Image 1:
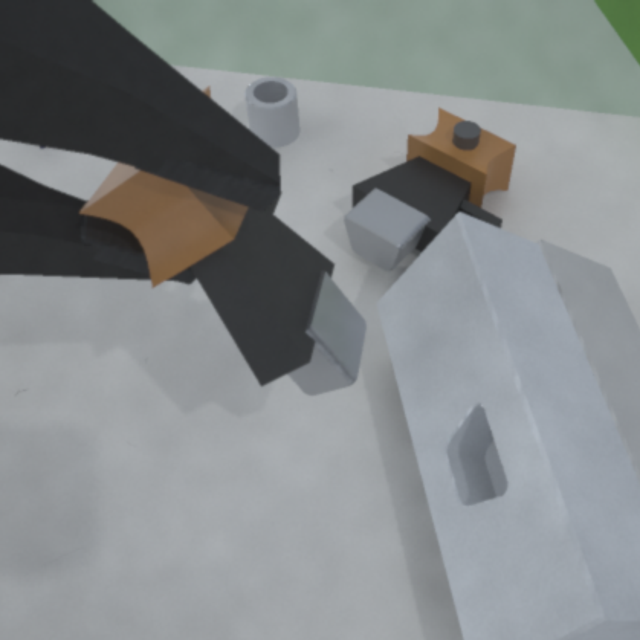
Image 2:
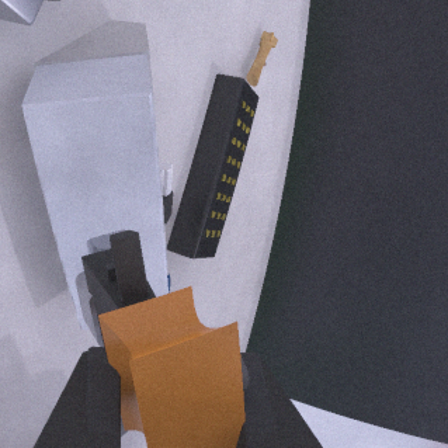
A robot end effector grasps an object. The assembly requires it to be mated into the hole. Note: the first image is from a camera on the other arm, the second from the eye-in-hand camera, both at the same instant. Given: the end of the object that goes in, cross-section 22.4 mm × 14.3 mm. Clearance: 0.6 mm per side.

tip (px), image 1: (337, 363)
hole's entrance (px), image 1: (472, 460)
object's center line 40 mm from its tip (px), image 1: (215, 223)
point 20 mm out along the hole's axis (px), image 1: (404, 448)
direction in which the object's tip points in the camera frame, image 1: [0.55, 0.66, 0.51]
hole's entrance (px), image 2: (110, 255)
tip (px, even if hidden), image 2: (102, 292)
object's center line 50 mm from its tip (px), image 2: (175, 385)
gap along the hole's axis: 34.0 mm
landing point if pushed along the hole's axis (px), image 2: (105, 215)
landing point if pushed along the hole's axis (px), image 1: (454, 391)
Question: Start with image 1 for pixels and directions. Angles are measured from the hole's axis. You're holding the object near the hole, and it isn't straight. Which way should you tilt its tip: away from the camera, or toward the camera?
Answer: toward
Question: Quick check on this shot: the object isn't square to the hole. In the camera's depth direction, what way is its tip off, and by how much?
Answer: Away from the camera, 2°
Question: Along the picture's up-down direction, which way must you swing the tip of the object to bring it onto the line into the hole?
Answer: Upward
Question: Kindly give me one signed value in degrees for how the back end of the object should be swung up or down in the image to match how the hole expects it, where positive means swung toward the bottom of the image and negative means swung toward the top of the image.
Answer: +32°
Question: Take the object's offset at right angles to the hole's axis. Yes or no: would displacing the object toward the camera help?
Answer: Yes
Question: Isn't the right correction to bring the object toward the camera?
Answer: Yes
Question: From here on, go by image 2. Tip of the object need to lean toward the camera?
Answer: Yes
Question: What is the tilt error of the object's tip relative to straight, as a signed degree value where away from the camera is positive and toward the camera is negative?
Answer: +27°
